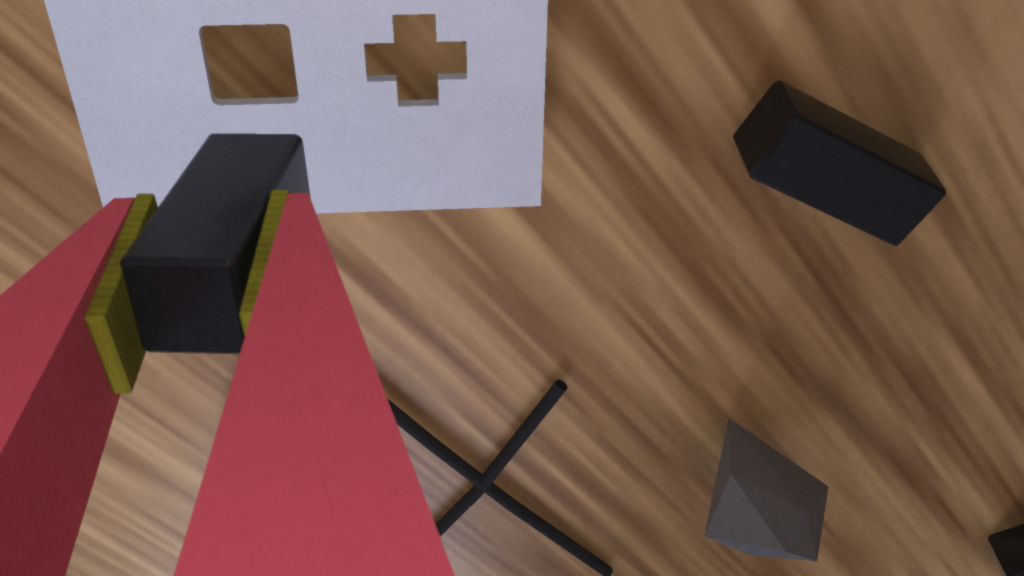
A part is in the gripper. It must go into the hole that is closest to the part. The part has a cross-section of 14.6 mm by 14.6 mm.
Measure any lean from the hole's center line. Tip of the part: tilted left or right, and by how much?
Right by 9°
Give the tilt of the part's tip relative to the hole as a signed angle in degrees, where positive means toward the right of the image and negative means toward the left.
+9°
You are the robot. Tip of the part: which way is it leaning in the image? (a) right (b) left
a
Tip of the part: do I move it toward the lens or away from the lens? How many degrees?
Toward the lens, 4°
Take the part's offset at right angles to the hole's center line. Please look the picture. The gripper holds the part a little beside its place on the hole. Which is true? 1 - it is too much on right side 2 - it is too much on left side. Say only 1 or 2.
1
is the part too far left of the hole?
no
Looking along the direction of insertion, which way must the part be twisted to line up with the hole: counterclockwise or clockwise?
clockwise
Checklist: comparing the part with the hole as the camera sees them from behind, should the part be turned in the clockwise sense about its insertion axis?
Yes
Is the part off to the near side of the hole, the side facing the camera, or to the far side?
far
